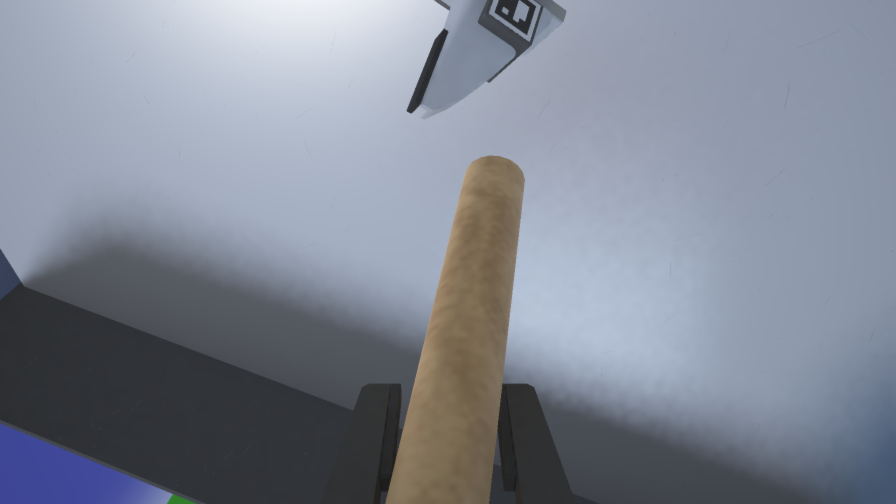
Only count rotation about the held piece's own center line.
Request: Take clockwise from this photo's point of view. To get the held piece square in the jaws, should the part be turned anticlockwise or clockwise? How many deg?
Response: Anticlockwise, 7.8°

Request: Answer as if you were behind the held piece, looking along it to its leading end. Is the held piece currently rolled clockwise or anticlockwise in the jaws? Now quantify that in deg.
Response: Clockwise, 7.8°

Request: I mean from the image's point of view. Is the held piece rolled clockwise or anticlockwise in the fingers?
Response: Clockwise

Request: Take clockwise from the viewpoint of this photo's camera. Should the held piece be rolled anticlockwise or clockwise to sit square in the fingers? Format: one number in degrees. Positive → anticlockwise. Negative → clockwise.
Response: +7.8
